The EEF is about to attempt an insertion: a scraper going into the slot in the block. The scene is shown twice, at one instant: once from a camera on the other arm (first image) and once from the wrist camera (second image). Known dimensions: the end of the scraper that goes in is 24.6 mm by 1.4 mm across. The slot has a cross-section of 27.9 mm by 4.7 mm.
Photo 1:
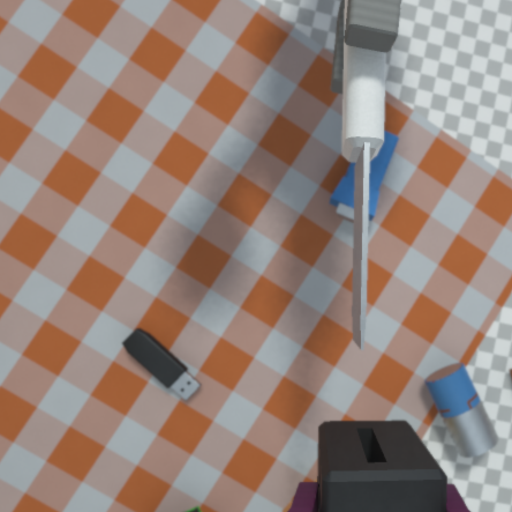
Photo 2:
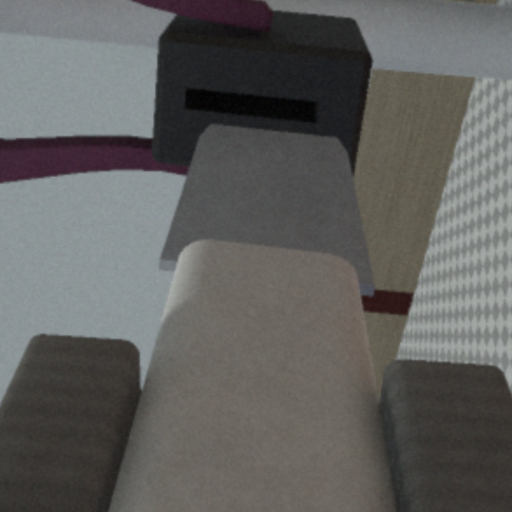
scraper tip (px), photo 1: (357, 344)
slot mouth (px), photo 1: (370, 443)
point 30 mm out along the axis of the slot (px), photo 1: (372, 332)
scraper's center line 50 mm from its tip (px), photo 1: (361, 160)
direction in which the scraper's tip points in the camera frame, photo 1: [-0.02, 1.00, 0.05]
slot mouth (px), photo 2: (251, 105)
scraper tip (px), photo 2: (273, 132)
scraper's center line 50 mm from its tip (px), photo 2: (265, 271)
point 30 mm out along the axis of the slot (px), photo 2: (243, 155)
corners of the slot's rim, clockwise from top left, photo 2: (185, 87), (319, 101), (316, 123), (184, 109)
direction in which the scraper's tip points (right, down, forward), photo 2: [0.11, -0.36, 0.93]
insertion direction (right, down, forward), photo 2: [0.11, -0.36, 0.93]
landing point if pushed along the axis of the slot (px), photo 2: (275, 92)
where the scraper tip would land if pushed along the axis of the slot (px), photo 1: (355, 438)

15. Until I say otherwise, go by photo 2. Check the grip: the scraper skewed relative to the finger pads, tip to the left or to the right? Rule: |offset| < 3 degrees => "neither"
neither

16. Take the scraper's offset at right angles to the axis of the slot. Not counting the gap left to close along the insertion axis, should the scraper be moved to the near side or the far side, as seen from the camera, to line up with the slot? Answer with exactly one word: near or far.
far

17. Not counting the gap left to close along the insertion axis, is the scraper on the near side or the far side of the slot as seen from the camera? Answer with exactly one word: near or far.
near

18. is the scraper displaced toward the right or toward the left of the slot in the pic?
toward the right

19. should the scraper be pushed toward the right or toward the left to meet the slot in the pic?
toward the left

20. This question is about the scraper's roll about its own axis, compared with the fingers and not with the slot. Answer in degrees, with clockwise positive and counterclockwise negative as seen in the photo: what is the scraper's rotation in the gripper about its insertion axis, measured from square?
+4°

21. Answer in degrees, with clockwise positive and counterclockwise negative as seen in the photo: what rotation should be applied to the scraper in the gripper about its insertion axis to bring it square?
-4°
